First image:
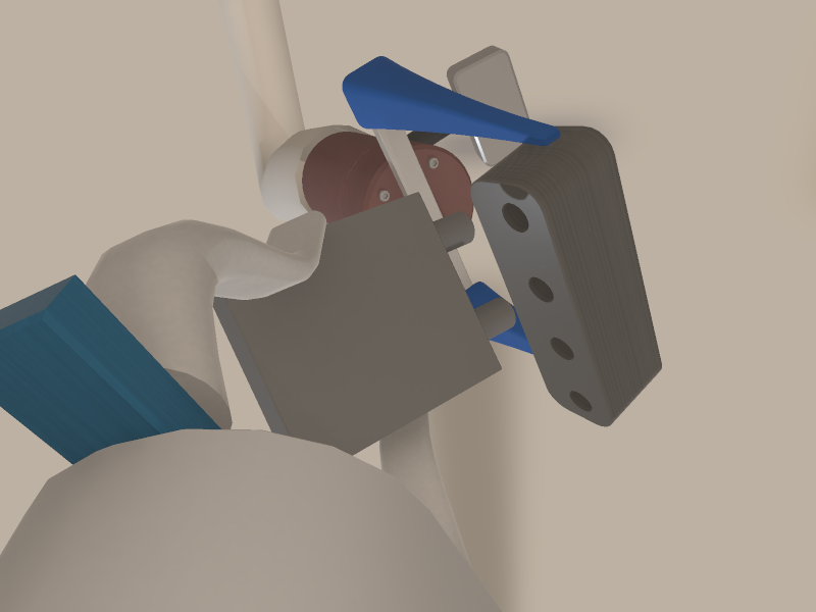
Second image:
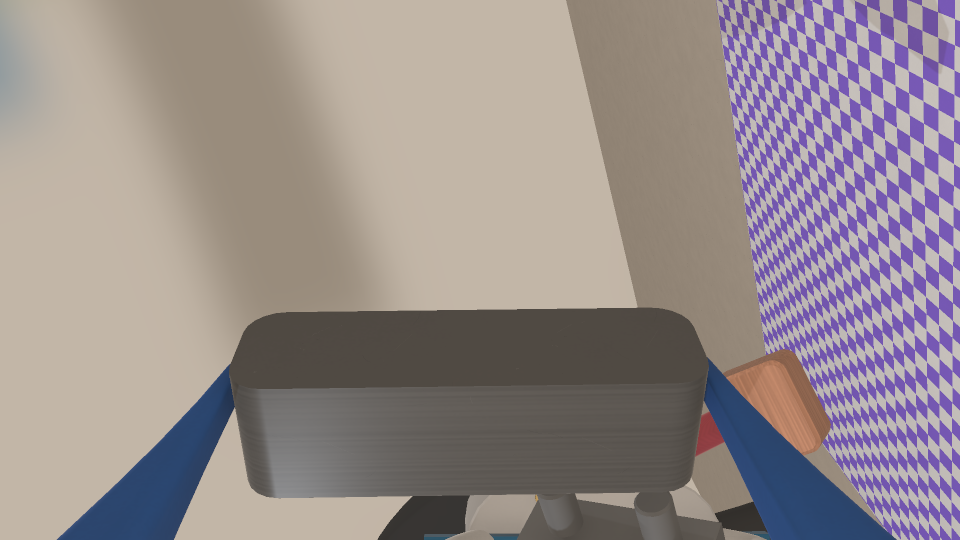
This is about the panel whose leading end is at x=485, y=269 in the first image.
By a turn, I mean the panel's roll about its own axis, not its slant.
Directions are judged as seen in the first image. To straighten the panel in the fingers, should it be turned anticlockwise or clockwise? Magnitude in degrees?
29 deg clockwise
